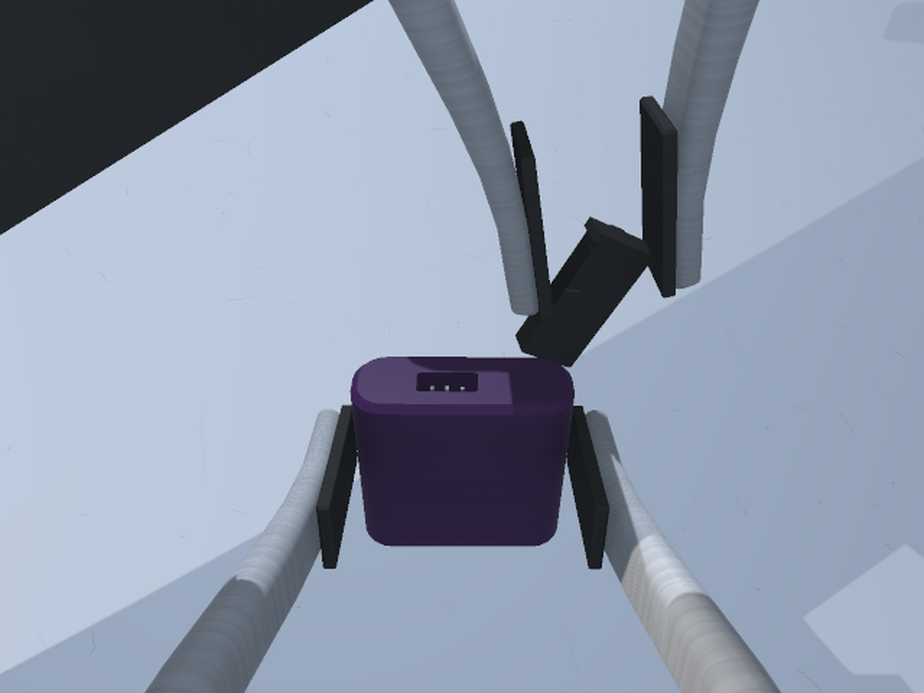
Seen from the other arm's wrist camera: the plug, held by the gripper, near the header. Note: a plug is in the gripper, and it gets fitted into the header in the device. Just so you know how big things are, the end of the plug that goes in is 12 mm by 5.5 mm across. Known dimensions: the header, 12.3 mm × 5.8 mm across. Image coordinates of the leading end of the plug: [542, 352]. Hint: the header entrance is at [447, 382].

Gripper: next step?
Tilt the plug's rear end 28 degrees to the left and 6 degrees nearer to the camera, pivoting on its tip. Twist it 11 degrees clockwise, as seen from its rear end. Move the plug 18.6 mm to the left and 3.4 mm nearer to the camera. Then guide it straight in.
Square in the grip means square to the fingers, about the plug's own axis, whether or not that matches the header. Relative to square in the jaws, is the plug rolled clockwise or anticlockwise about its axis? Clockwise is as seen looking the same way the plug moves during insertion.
anticlockwise
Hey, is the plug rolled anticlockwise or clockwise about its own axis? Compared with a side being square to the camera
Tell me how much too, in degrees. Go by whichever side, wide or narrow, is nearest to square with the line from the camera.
anticlockwise, 35 degrees
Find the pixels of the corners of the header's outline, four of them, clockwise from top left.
[417, 372], [477, 372], [478, 391], [415, 391]
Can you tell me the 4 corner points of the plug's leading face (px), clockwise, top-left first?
[513, 335], [563, 351], [570, 369], [520, 352]
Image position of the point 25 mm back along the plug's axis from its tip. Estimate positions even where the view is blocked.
[615, 251]
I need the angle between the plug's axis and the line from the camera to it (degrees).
64 degrees
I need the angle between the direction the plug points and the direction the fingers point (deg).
39 degrees
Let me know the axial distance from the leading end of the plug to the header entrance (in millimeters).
5.9 mm
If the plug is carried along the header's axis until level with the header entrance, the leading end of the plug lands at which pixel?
[540, 375]
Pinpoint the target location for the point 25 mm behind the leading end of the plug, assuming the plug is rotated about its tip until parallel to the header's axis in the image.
[552, 240]
